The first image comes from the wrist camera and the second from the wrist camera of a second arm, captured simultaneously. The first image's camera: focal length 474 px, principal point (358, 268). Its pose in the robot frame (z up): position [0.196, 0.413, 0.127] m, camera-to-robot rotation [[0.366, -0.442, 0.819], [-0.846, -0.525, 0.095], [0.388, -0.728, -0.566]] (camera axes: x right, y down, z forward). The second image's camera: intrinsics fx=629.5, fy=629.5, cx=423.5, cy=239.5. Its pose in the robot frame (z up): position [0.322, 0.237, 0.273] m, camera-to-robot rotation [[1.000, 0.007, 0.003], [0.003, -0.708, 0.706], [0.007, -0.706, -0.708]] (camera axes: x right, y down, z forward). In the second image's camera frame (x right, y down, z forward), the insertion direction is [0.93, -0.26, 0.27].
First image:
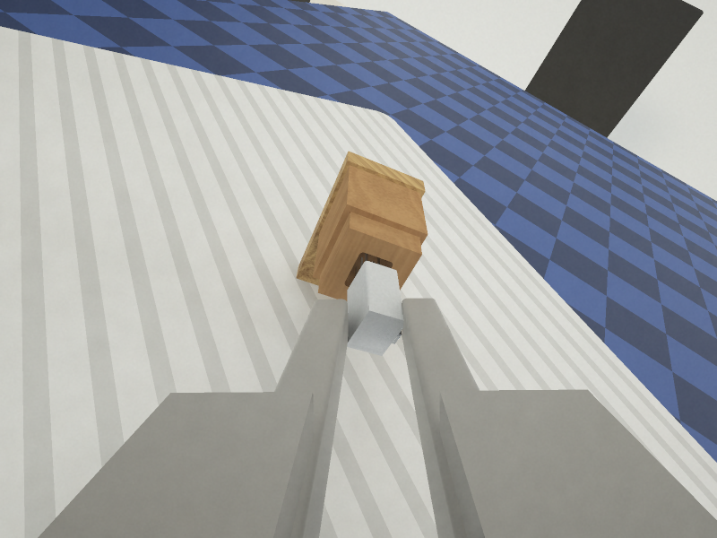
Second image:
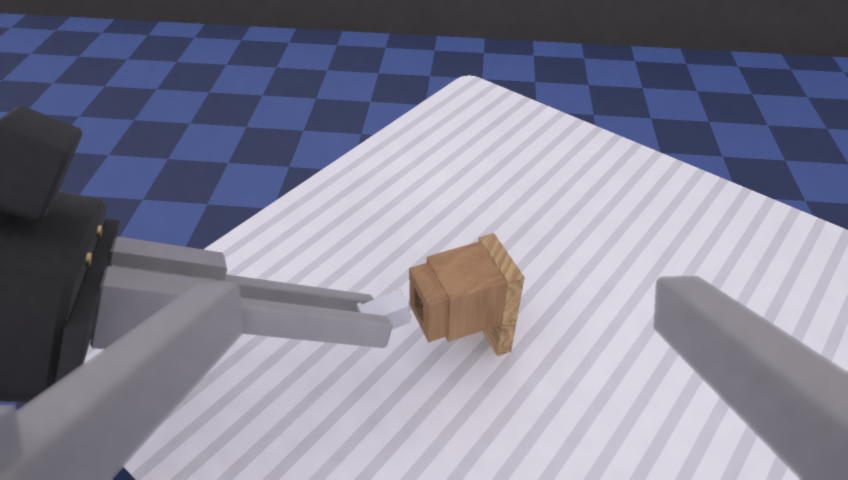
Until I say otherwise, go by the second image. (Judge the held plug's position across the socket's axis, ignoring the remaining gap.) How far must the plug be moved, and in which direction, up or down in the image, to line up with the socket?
2 mm down
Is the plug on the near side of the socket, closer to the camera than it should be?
Yes
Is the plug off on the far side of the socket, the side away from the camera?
No
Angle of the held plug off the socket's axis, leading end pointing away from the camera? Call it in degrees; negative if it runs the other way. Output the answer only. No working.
0
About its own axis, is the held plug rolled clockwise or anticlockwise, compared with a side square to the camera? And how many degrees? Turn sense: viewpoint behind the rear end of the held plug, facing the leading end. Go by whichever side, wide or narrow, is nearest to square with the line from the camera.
Anticlockwise, 34 degrees
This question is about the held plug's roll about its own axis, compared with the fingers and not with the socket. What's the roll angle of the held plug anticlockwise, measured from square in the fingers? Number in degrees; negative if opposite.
-26
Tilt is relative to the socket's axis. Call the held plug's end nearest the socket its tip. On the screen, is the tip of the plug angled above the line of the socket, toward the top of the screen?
Yes
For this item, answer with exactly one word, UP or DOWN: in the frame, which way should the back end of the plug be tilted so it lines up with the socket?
UP
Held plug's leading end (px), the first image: (371, 280)
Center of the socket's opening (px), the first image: (368, 274)
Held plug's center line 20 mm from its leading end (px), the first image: (375, 330)
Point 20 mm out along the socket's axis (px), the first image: (368, 317)
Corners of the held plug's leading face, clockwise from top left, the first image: (365, 259), (398, 270), (377, 300), (346, 291)
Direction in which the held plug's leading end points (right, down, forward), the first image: [-0.03, -0.66, 0.75]
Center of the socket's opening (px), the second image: (418, 305)
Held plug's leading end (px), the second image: (405, 305)
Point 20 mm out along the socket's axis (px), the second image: (378, 318)
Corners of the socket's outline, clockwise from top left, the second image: (414, 286), (423, 304), (423, 324), (414, 306)
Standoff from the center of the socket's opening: 7 mm
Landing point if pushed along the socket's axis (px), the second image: (418, 301)
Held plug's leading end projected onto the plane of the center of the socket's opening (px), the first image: (371, 267)
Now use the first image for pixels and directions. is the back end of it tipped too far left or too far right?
right
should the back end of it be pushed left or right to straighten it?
left
